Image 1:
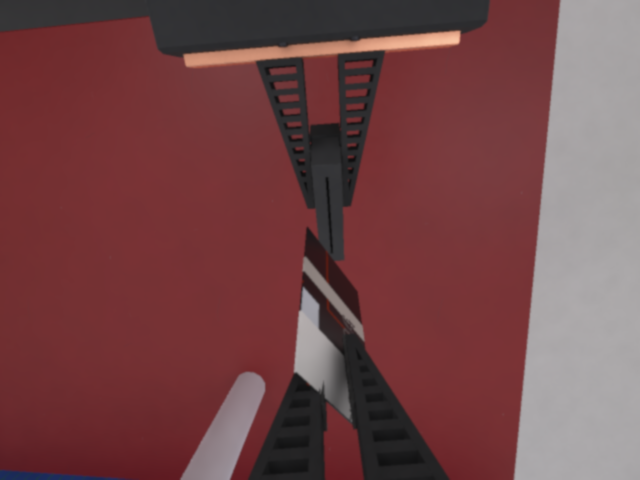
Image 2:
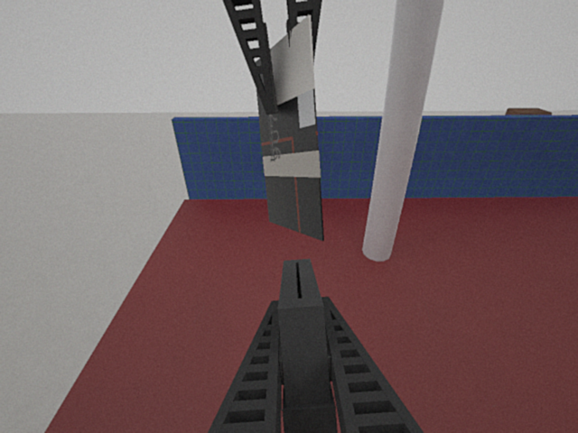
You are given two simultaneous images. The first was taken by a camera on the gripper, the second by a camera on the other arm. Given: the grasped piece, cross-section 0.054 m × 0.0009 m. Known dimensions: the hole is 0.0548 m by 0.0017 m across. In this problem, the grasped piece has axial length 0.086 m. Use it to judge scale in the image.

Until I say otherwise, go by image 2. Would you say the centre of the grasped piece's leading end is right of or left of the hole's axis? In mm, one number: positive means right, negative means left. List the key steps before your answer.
Tip at (292, 230), hole at (298, 276)
Gap along the axis ≈ 19.7 mm
Pushed straight in, it lands at (295, 268)
Its miss has a component of 2.0 px left
Scale that way ≈ 2.07 px/mm
Offset = 2.0 / 2.07 = 1.0 mm
=> -1.0

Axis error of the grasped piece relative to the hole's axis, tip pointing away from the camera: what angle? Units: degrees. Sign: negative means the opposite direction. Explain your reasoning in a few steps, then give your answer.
If it were straight, the grasped piece would be seen about 83° from end-on
It's seen about 76° from end-on
Its back end leans 83 - 76 = 7° towards the camera, so its tip points away from the camera
=> 7

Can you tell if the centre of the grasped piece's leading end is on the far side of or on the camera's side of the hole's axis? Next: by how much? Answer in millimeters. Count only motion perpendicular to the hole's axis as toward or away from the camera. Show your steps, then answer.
Image 2: tip at (292, 230), hole at (298, 276)
Image 1: tip at (333, 261), hole at (329, 218)
Let g be the gap along the axis, d the offset away from image 2's camera, and s the offset to the right in image 2
s ≈ -1.0 mm
In image 2 it looks 23.2 mm out along the axis: 0.96 g + 0.28 d = 23.2
In image 1 it looks 23.9 mm out along the axis: 0.59 g + 0.81 d + 0.02 s = 23.9
Solving: g = 19.7 mm, d = 15.1 mm
=> far side, 15.1 mm

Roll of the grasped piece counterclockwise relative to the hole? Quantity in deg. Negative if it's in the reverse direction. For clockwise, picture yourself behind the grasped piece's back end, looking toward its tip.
29

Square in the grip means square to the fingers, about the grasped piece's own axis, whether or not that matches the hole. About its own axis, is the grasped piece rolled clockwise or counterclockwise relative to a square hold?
counterclockwise
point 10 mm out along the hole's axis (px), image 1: (330, 229)
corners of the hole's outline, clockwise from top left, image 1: (325, 178), (328, 178), (333, 252), (330, 252)
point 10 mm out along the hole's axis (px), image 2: (296, 255)
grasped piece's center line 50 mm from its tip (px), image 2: (283, 127)
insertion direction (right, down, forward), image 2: [0.08, 0.99, 0.08]
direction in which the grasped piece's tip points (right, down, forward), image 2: [0.08, 0.98, 0.20]
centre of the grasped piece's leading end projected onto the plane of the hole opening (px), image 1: (332, 239)
